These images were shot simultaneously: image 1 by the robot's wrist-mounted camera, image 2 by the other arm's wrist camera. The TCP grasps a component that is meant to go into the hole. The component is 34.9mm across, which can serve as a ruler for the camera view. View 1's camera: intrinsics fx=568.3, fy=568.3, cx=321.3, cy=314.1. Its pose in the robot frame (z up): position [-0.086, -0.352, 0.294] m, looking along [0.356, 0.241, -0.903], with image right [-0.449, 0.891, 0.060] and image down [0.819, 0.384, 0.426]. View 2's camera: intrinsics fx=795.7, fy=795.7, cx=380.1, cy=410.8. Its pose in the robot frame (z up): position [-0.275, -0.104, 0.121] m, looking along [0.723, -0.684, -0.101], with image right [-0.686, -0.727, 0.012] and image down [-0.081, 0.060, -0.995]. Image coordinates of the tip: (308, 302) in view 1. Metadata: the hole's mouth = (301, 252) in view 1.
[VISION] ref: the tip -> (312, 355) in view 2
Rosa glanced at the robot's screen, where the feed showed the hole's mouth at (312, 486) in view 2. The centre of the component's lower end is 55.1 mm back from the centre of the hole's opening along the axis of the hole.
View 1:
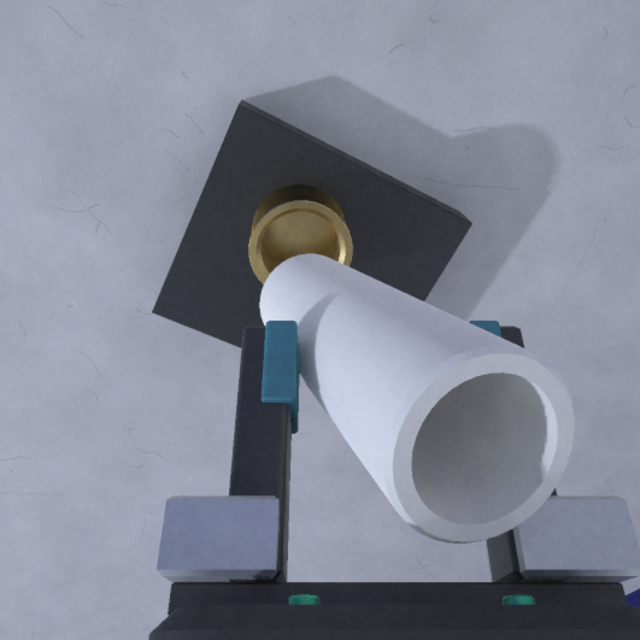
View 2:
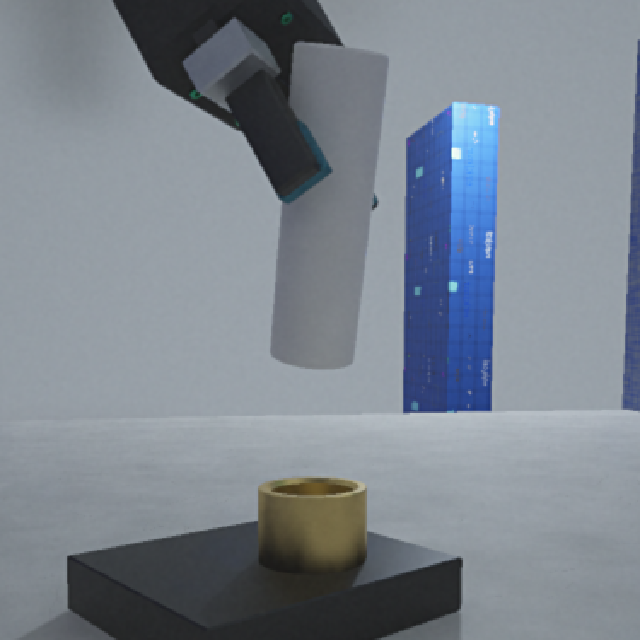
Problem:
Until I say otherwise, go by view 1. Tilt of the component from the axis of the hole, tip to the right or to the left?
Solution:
left
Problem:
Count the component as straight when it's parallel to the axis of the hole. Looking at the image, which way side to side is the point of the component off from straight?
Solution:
Left
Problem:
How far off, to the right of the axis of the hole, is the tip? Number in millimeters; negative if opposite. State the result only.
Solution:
1.2
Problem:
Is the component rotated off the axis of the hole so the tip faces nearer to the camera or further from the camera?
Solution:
further
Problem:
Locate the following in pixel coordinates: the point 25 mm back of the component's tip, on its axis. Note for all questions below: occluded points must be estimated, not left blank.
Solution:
(328, 319)
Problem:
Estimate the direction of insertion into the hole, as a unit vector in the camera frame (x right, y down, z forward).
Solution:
[-0.06, -0.43, 0.90]
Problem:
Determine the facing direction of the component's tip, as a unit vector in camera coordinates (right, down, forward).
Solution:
[-0.27, -0.22, 0.94]
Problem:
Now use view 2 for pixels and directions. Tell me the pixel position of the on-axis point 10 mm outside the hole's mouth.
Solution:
(312, 462)
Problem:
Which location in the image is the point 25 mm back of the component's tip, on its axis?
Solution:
(317, 296)
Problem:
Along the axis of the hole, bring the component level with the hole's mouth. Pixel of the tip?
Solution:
(311, 486)
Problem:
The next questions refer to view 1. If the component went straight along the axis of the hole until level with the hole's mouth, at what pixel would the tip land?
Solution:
(303, 252)
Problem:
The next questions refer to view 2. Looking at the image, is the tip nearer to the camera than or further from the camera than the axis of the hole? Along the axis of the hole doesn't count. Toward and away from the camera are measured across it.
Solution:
nearer
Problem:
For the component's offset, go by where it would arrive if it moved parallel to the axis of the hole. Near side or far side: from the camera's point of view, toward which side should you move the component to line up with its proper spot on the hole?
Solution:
Far side
